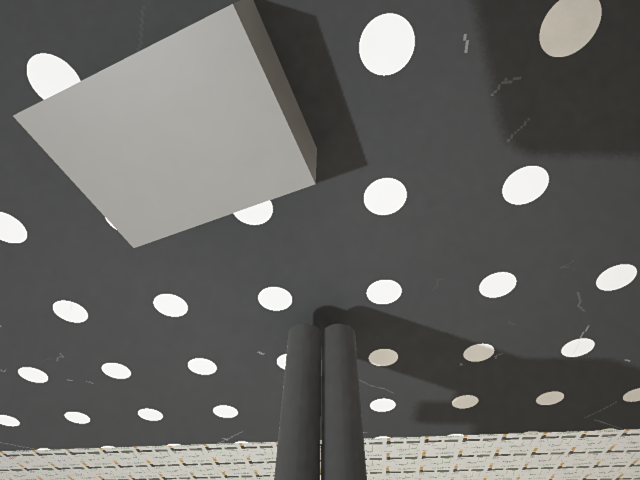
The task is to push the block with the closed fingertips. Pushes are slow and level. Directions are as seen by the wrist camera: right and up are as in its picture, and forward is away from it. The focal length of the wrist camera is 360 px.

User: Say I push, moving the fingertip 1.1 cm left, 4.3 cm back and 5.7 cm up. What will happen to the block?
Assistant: It slides, and turns counterclockwise by about 45° (seen from above).

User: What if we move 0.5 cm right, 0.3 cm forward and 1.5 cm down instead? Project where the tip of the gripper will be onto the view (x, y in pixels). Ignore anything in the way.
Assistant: (336, 387)

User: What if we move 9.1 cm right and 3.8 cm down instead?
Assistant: (608, 463)

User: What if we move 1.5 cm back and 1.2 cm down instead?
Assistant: (321, 405)

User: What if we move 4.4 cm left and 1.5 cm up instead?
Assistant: (182, 299)
